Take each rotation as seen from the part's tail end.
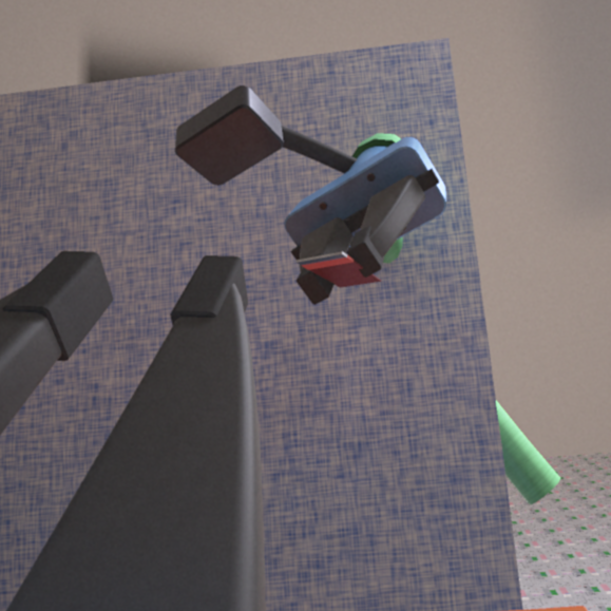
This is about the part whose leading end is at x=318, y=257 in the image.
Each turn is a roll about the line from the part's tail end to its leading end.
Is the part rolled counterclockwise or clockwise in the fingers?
Counterclockwise
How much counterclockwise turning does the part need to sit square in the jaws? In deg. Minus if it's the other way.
-18
